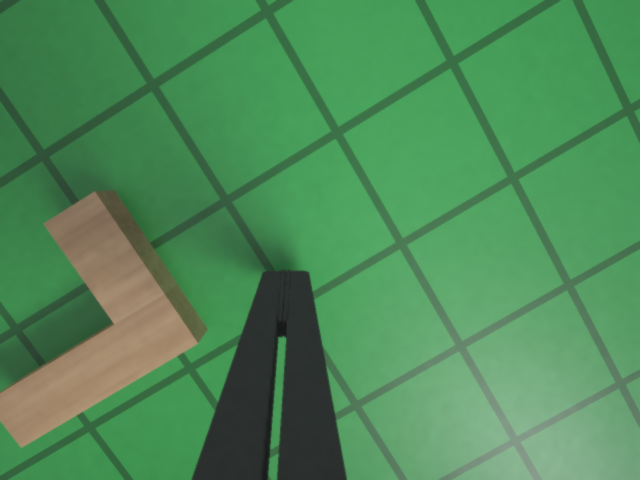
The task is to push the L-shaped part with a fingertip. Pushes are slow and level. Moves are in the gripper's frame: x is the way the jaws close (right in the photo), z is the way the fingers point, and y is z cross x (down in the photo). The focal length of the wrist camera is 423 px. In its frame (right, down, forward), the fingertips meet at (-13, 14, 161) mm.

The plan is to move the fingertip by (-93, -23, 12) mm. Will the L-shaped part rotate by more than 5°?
Yes

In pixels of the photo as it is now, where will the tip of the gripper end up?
(33, 209)

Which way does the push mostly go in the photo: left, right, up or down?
left

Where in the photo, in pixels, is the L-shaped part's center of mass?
(105, 327)

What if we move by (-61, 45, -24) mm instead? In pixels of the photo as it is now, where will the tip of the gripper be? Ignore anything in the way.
(134, 404)
